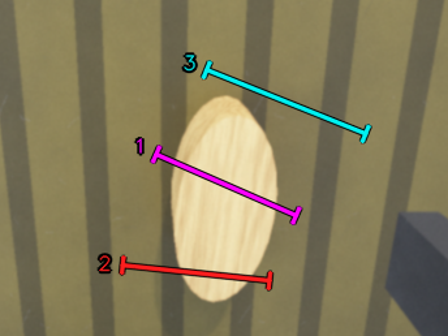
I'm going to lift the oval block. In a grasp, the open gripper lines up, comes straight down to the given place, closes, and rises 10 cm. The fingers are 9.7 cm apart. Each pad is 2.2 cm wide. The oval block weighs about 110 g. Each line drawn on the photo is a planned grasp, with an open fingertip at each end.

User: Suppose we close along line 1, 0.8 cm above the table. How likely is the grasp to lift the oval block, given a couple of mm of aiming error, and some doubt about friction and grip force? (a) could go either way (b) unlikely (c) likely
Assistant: c
